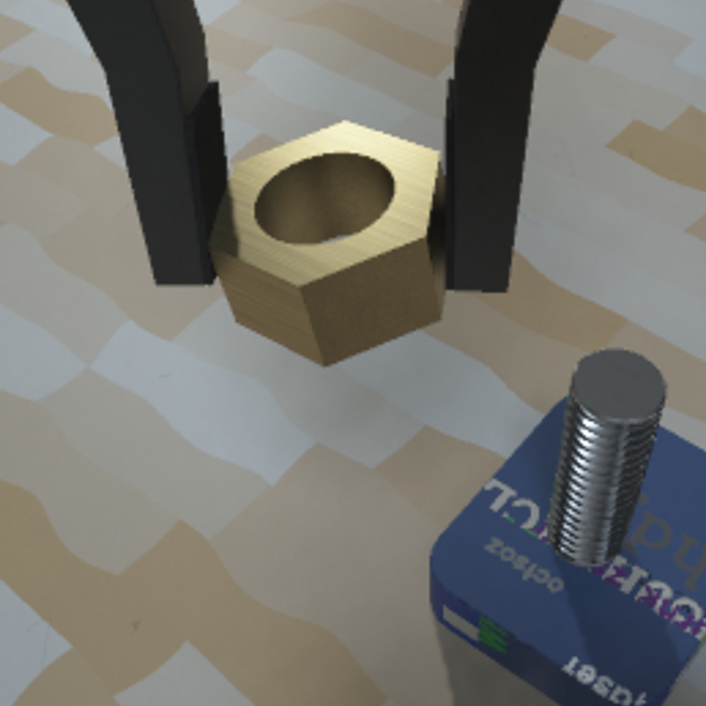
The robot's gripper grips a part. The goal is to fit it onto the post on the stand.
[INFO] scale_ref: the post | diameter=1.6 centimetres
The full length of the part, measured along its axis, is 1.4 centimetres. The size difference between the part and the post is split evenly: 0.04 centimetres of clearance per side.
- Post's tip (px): (619, 383)
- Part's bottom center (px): (346, 279)
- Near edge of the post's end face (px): (620, 419)
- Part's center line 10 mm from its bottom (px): (330, 219)
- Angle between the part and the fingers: 15 deg
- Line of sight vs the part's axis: 47 deg
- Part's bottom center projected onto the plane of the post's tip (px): (362, 443)

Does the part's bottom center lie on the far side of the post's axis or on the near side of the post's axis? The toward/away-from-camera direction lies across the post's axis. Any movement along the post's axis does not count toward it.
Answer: Near side

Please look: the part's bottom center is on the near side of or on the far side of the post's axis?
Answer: Near side

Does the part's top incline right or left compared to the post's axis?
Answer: Left

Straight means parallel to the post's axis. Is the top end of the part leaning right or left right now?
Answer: Left
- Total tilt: 7 deg
